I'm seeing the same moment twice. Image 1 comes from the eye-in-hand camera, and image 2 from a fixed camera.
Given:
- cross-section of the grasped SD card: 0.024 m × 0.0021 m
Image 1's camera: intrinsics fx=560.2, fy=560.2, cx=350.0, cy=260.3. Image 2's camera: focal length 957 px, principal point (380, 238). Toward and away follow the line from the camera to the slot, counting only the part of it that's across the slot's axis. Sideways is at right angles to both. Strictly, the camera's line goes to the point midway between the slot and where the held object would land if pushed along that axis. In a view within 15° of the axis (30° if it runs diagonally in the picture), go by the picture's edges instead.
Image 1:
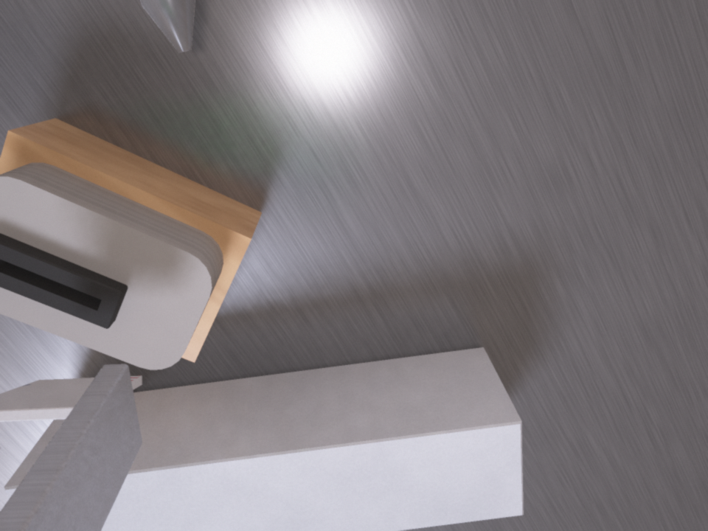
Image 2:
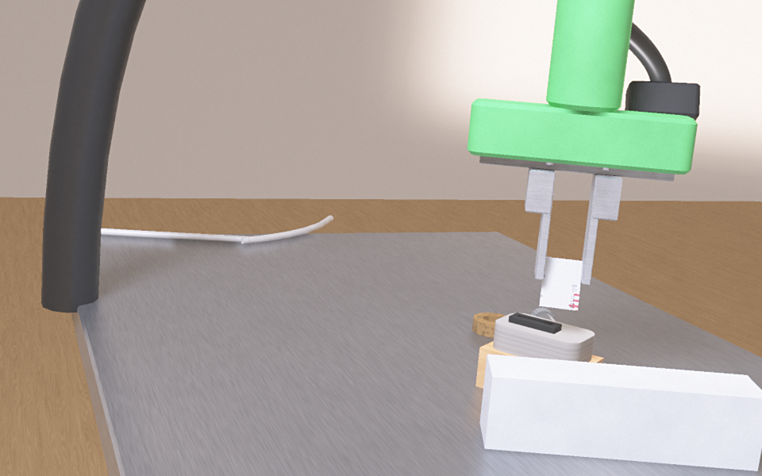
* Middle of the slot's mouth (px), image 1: (49, 285)
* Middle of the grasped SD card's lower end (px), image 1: (91, 382)
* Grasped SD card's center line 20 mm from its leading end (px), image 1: (48, 400)
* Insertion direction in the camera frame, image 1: [-0.04, -0.36, 0.93]
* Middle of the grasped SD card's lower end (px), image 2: (558, 308)
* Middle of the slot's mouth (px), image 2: (535, 319)
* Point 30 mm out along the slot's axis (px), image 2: (540, 276)
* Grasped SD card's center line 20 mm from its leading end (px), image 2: (561, 277)
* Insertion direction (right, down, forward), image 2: [-0.08, 0.97, 0.22]
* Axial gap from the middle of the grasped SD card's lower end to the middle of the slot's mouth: 15 mm
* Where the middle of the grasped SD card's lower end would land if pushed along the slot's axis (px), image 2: (555, 330)
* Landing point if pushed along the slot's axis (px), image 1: (113, 350)
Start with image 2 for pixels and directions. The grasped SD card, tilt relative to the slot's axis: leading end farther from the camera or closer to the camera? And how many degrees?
22° closer
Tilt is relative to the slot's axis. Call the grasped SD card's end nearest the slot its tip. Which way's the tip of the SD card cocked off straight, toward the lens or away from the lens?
Toward
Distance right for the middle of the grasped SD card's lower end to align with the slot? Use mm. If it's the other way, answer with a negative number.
-14
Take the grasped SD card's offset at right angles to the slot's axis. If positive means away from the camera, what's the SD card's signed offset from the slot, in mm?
-18 mm
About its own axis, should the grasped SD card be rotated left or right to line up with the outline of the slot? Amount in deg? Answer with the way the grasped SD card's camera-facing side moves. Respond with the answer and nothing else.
28° left
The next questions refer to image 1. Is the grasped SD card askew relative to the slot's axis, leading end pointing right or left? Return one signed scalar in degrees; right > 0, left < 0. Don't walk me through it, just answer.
15
